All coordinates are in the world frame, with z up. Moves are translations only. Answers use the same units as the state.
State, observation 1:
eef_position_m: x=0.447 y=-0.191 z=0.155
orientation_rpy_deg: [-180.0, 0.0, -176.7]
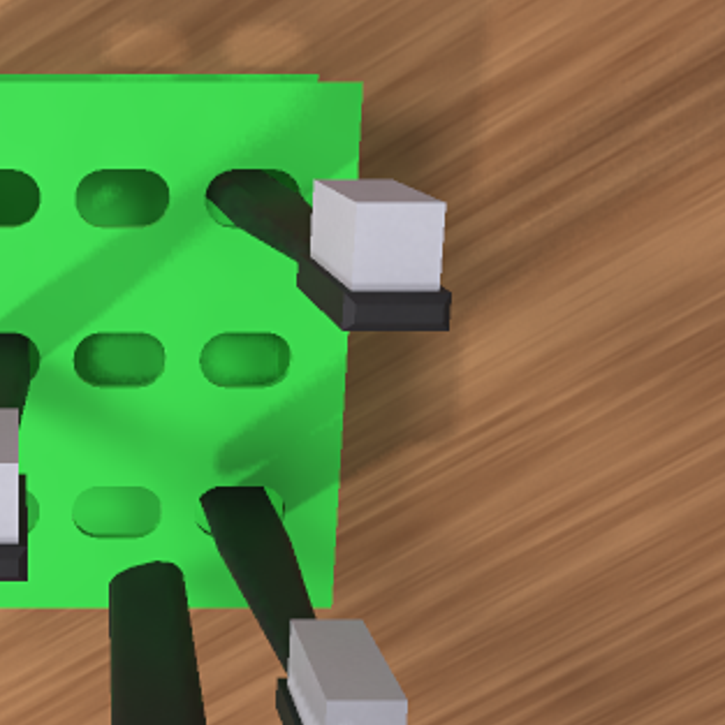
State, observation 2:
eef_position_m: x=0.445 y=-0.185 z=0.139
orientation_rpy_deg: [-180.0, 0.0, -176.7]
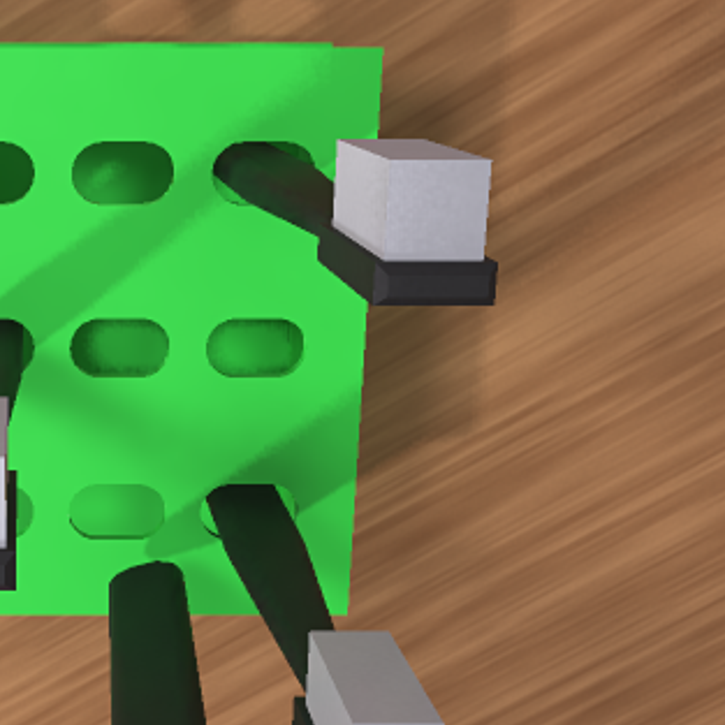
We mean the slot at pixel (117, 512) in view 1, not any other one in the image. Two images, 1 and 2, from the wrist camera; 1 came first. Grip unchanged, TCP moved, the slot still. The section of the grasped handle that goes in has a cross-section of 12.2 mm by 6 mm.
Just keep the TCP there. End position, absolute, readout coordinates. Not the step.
x=0.445 y=-0.185 z=0.139
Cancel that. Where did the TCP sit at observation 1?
x=0.447 y=-0.191 z=0.155
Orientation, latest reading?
[-180.0, 0.0, -176.7]
